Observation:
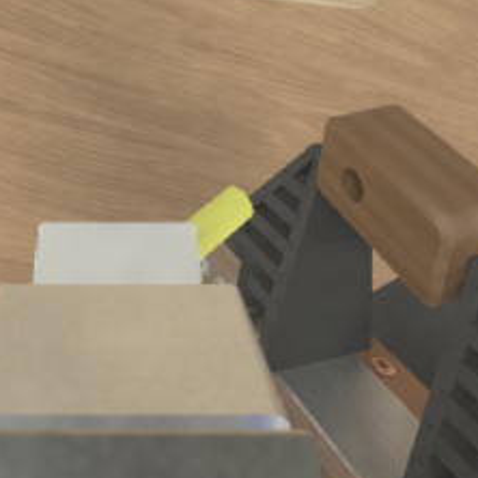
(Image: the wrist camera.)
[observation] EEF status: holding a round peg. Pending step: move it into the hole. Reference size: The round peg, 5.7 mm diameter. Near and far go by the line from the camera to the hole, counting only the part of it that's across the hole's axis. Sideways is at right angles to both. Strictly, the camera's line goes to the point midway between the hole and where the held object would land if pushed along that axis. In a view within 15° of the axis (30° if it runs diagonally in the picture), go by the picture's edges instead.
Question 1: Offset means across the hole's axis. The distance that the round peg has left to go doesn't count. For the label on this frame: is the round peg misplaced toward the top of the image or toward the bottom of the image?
Top
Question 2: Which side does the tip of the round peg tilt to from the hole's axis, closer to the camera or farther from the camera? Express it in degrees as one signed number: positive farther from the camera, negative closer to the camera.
5
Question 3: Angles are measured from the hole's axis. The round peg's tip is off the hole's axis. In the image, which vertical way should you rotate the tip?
Down
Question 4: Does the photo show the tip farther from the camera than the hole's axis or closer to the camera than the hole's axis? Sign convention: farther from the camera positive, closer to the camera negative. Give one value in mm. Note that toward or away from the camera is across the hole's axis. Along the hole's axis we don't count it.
0.4
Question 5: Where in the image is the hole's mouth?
[352, 185]
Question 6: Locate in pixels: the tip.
[239, 201]
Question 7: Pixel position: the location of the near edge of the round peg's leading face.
[248, 198]
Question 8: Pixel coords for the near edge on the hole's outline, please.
[361, 182]
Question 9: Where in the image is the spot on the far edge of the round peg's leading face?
[231, 204]
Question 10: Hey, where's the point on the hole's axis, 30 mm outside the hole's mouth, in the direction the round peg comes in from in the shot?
[205, 222]
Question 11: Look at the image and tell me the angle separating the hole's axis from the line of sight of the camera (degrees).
55
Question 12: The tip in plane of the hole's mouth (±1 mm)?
No
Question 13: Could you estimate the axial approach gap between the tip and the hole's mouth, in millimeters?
22.6
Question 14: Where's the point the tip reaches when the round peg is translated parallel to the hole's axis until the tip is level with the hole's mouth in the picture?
[347, 175]
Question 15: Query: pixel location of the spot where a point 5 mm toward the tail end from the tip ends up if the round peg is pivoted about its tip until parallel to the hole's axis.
[213, 208]
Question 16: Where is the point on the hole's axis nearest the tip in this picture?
[244, 212]
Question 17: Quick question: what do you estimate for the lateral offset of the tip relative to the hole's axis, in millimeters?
1.8
